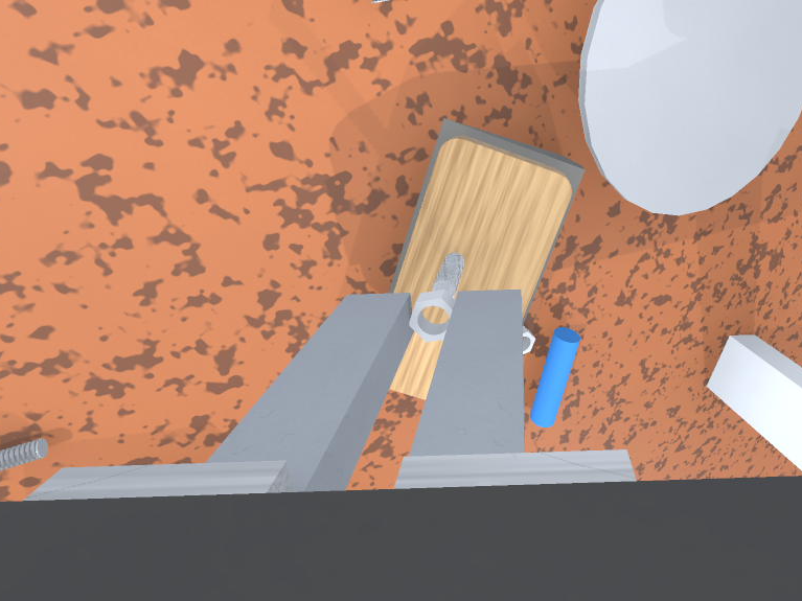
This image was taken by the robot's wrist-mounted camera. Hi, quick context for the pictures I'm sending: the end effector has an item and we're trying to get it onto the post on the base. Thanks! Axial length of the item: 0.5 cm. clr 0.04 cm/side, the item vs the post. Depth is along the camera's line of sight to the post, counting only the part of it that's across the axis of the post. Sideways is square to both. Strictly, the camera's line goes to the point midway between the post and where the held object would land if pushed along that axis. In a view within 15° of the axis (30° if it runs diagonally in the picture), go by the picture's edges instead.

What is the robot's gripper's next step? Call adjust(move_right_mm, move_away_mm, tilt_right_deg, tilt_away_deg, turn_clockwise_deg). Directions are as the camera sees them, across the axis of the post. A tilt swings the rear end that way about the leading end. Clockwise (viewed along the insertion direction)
adjust(-0.2, 0.1, 0, 0, 0)

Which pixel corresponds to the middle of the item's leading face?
(437,310)

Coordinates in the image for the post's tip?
(443,291)

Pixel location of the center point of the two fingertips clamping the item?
(435,311)

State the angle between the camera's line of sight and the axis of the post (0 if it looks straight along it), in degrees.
25

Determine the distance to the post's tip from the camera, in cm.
12.1 cm

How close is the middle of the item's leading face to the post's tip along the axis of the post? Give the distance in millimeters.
10.6 mm

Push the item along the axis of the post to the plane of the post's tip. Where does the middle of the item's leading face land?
(444,291)

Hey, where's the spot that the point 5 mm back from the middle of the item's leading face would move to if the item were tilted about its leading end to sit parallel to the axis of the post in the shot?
(433,320)

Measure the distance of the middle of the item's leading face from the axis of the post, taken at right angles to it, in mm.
0.2
